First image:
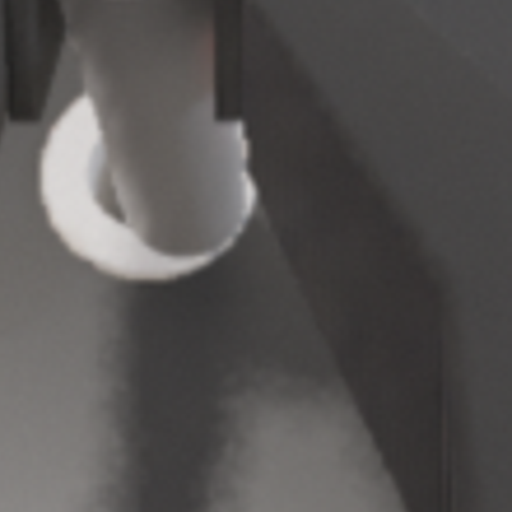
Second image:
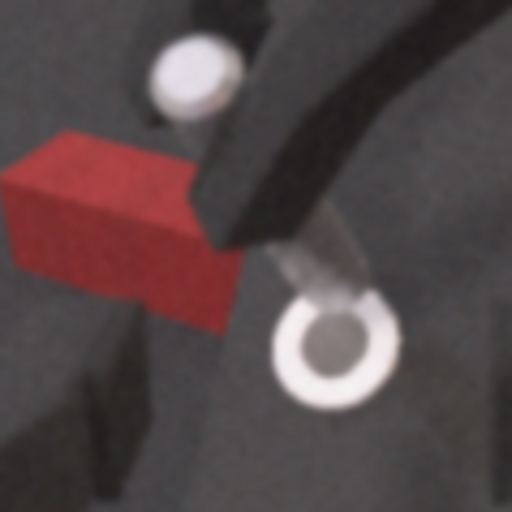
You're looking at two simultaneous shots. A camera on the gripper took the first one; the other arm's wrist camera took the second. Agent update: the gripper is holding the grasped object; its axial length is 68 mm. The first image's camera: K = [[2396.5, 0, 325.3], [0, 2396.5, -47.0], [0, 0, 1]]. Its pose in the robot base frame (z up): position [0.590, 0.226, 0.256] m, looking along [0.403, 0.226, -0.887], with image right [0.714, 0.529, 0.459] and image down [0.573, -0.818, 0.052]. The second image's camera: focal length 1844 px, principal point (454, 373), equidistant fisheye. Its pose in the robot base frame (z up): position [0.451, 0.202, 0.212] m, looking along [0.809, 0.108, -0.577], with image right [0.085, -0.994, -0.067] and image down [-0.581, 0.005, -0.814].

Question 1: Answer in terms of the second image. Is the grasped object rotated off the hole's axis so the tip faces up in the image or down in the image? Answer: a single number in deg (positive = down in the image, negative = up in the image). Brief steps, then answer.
Tip at (337, 283)
50 mm back along its center line: (237, 137)
If it were straight, that would be at (213, 154)
The difference has a component of 14.4 px up in the image
At about 7.37 px/mm, that's 14.4 / 7.37 = 2.0 mm
Its tail end leans asin(2.0 / 50) = 2° that way, so its tip points down in the image
=> 2
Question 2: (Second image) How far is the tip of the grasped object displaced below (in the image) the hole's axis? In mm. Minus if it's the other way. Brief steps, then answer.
Tip at (337, 283), hole at (334, 343)
Gap along the axis ≈ 8.6 mm
Pushed straight in, it lands at (354, 301)
Its miss has a component of 40.8 px up in the image
Scale that way ≈ 6.24 px/mm
Offset = 40.8 / 6.24 = 6.5 mm
=> -6.5
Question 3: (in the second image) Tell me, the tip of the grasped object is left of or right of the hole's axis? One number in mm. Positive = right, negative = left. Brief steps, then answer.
Tip at (337, 283), hole at (334, 343)
Gap along the axis ≈ 8.6 mm
Pushed straight in, it lands at (354, 301)
Its miss has a component of 19.9 px right
Scale that way ≈ 6.27 px/mm
Offset = 19.9 / 6.27 = 3.2 mm
=> 3.2
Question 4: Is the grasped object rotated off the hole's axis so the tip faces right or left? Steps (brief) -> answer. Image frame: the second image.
Tip at (337, 283)
50 mm back along its center line: (237, 137)
If it were straight, that would be at (213, 154)
The difference has a component of 23.6 px right
At about 7.53 px/mm, that's 23.6 / 7.53 = 3.1 mm
Its tail end leans asin(3.1 / 50) = 4° that way, so its tip points left
=> Left
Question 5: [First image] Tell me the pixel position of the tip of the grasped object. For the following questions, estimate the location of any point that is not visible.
(185, 202)
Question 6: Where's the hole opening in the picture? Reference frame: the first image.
(148, 171)
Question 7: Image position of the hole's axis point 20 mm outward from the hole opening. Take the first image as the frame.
(132, 87)
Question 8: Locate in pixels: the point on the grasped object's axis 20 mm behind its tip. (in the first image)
(171, 134)
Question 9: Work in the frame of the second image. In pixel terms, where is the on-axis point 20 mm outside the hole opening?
(290, 303)
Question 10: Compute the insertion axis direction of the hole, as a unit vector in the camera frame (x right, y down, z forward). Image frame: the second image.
[0.25, 0.28, 0.93]
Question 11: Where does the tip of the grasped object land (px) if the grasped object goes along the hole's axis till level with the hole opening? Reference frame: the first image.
(190, 234)
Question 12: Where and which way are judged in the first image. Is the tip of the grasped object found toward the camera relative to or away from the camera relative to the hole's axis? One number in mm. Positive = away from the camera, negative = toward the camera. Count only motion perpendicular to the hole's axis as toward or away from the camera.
-6.7
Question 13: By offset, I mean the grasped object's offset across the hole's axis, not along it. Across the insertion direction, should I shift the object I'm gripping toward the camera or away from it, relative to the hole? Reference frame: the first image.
I should shift it away from the camera.
